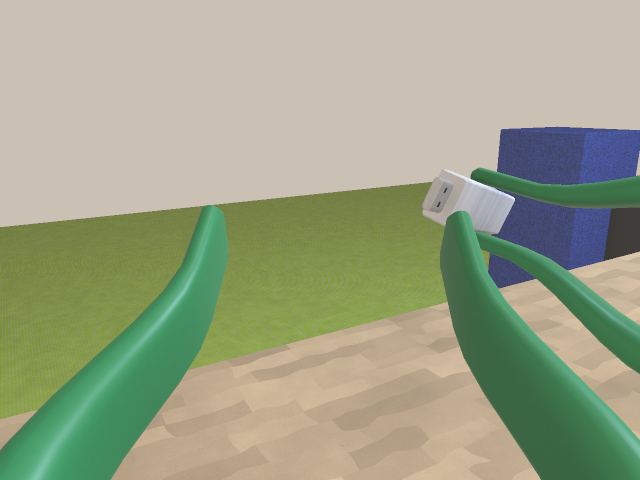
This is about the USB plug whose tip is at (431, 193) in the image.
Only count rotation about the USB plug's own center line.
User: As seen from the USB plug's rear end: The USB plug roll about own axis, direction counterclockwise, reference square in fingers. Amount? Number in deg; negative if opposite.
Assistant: 6
